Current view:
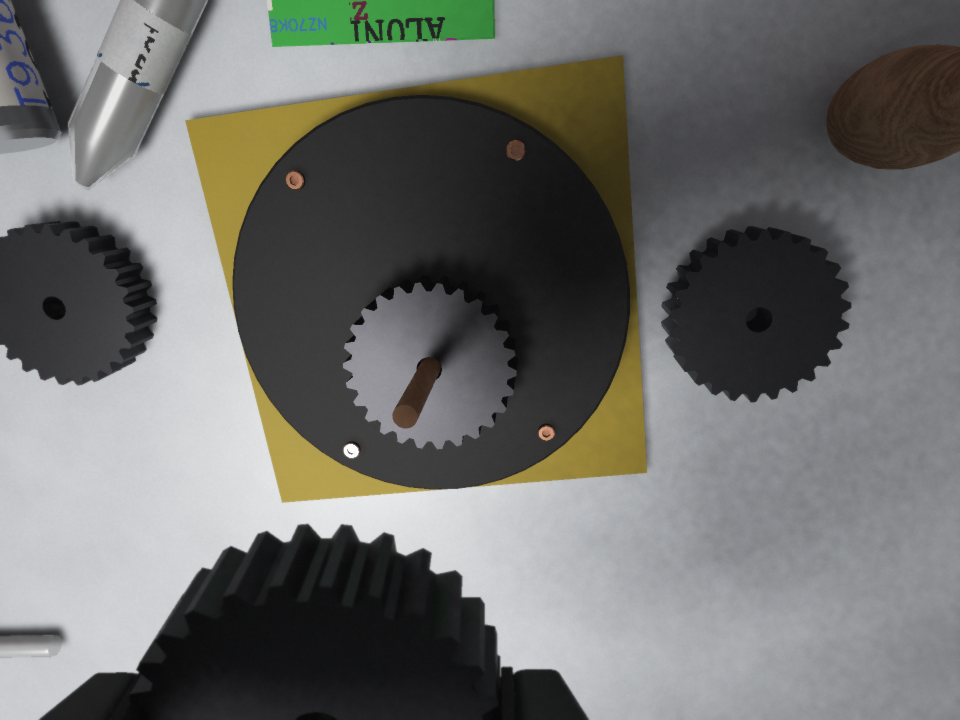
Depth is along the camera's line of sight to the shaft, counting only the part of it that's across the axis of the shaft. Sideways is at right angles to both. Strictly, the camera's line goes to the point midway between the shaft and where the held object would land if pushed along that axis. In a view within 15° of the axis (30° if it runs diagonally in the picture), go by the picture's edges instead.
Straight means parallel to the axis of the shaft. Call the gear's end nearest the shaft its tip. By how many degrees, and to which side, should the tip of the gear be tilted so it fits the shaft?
5° to the right
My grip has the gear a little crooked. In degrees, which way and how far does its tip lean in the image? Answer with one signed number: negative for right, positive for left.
5°
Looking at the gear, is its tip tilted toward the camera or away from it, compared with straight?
toward
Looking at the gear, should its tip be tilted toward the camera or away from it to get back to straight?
away
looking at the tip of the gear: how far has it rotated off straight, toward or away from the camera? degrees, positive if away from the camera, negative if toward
-2°
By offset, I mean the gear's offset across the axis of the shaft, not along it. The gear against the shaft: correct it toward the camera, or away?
toward the camera
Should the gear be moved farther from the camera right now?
No
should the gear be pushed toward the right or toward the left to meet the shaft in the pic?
toward the left
